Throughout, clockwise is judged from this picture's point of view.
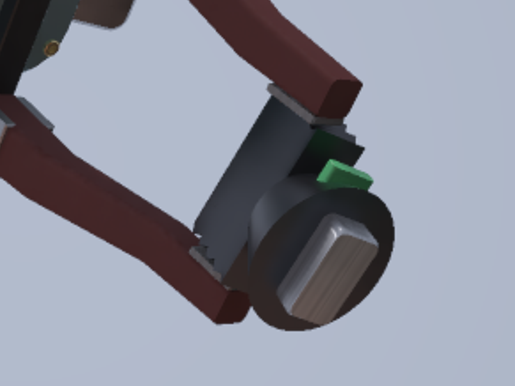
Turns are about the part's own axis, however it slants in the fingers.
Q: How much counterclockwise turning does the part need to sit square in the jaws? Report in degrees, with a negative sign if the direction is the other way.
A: 6
